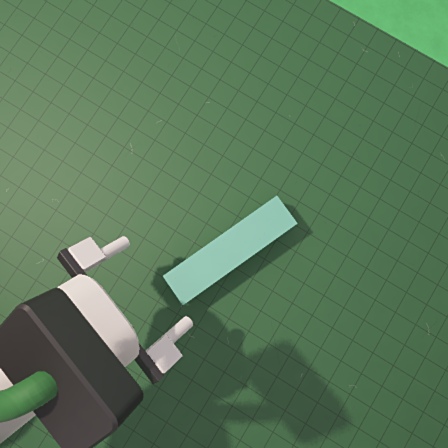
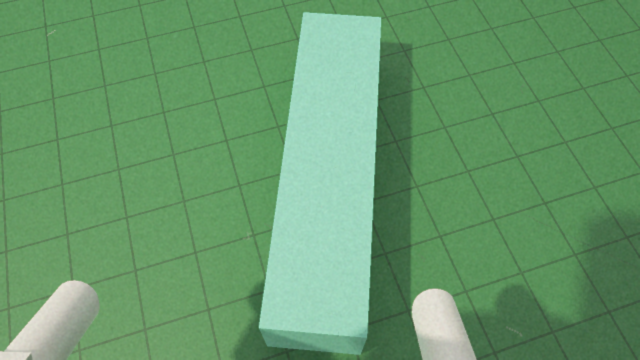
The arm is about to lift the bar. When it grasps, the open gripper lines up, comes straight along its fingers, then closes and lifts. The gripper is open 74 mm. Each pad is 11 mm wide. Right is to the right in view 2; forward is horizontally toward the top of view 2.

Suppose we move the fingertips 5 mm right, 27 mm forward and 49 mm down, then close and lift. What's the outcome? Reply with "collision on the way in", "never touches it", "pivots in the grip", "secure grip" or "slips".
secure grip
